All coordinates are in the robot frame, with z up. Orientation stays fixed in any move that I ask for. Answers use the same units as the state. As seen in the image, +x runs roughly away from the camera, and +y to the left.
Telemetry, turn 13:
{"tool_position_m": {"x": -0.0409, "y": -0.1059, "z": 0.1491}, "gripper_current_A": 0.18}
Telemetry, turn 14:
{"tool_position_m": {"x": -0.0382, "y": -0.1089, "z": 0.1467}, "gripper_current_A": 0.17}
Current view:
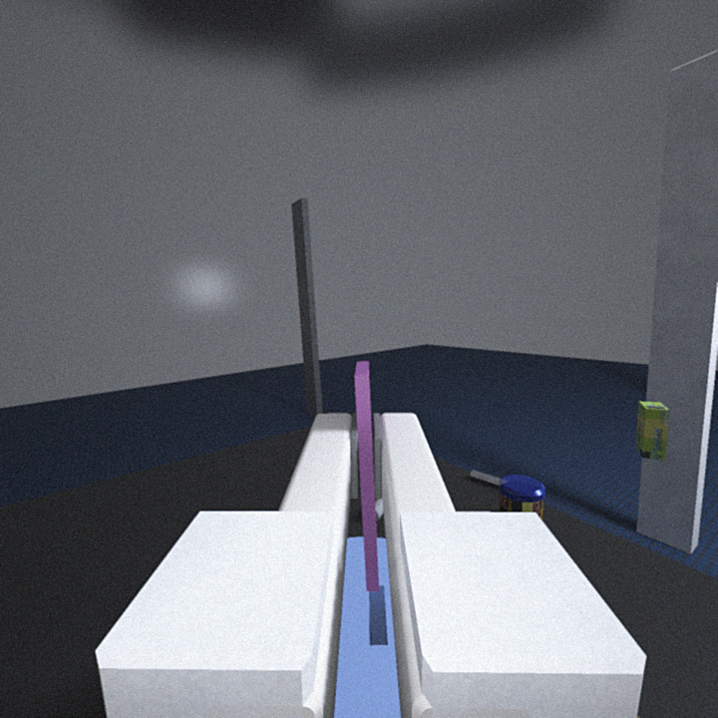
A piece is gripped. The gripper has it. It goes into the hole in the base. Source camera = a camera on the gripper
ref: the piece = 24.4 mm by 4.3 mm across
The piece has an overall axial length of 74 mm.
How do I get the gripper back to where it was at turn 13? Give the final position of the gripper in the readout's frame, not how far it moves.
{"x": -0.0409, "y": -0.1059, "z": 0.1491}
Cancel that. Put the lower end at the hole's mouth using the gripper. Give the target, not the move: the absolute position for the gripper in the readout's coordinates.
{"x": -0.0379, "y": -0.1099, "z": 0.1268}
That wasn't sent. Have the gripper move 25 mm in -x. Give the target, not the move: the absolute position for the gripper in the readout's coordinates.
{"x": -0.0632, "y": -0.1089, "z": 0.1467}
